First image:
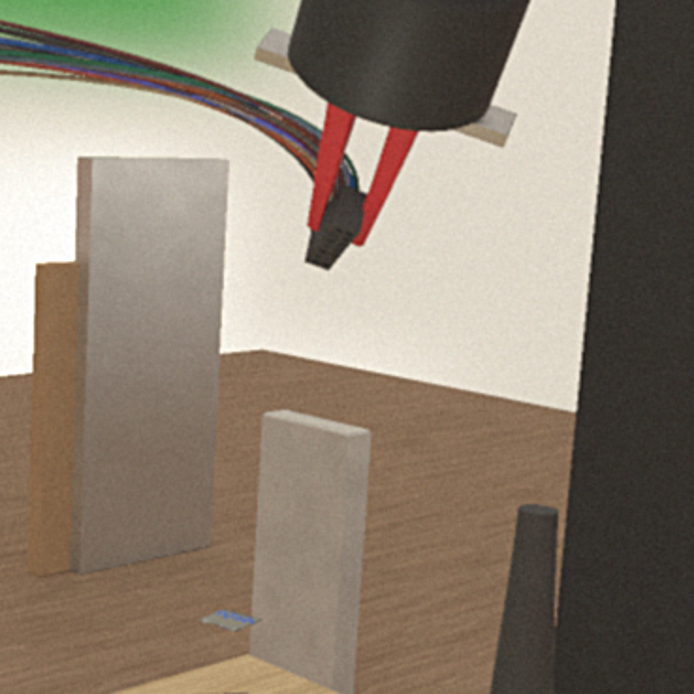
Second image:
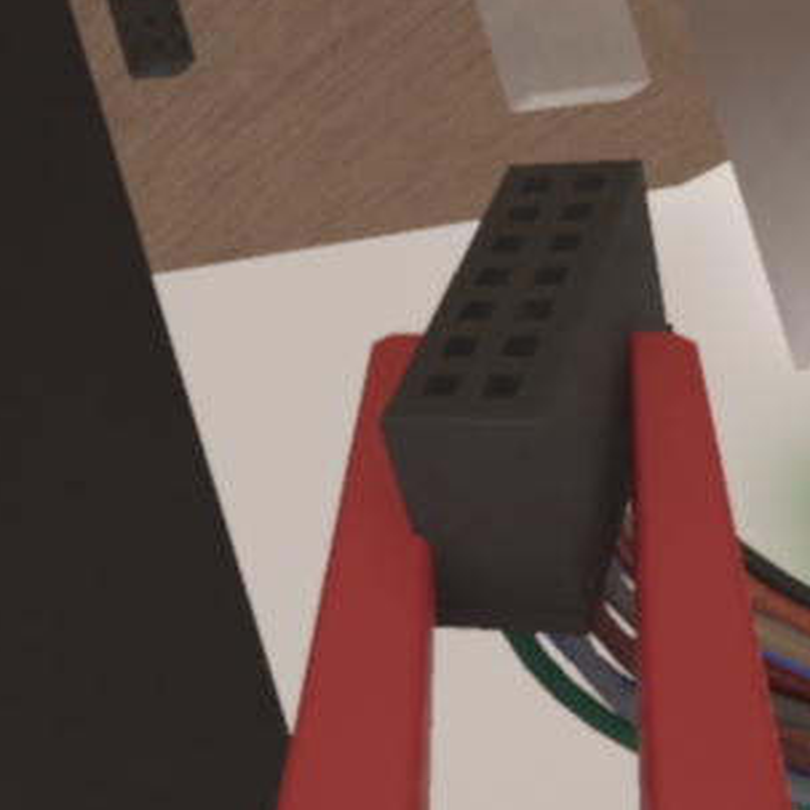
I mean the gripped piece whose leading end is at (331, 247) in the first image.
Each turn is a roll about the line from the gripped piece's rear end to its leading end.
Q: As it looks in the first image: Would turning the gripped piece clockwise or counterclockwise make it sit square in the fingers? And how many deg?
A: Counterclockwise, 14.4 degrees

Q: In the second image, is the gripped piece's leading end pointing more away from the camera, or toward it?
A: Toward

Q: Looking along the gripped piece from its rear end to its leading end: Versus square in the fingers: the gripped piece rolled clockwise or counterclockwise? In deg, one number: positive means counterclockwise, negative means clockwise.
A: 14.4
